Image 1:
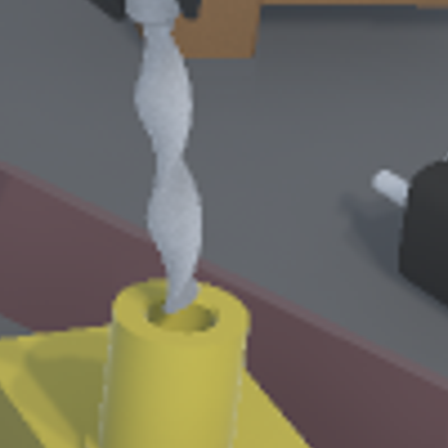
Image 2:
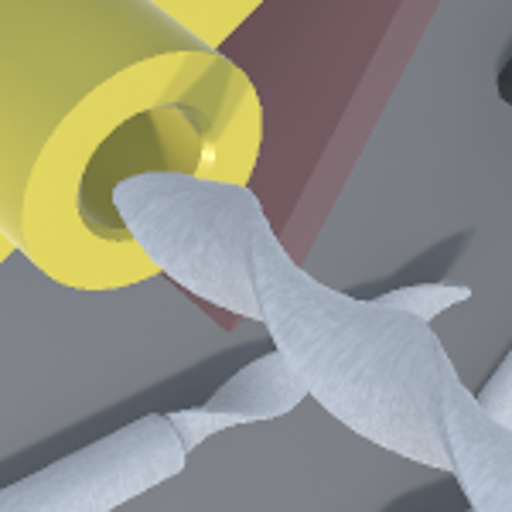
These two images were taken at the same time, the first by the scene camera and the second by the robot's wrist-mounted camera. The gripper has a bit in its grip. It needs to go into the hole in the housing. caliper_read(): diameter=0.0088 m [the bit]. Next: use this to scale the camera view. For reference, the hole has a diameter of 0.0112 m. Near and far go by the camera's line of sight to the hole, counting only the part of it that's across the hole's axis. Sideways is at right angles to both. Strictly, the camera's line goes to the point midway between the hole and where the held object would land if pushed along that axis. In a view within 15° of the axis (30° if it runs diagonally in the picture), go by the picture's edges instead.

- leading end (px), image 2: (162, 194)
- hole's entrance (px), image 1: (181, 312)
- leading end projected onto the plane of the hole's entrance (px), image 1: (180, 315)
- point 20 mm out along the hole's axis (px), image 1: (194, 202)
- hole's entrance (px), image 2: (148, 173)
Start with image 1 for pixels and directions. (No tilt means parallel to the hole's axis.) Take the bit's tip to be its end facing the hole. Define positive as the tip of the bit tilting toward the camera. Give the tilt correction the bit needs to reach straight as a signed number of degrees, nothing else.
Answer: 5
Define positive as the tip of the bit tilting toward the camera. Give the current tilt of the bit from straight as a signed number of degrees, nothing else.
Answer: -5
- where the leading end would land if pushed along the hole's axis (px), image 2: (140, 176)
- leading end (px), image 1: (181, 299)
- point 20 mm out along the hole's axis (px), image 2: (309, 307)
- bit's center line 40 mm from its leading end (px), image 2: (476, 444)
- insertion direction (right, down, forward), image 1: [-0.13, 0.92, 0.37]
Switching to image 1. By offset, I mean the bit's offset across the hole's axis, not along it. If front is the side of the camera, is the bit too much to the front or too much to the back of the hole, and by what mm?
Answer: Too much to the front, 1 mm.
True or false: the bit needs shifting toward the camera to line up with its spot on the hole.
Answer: False
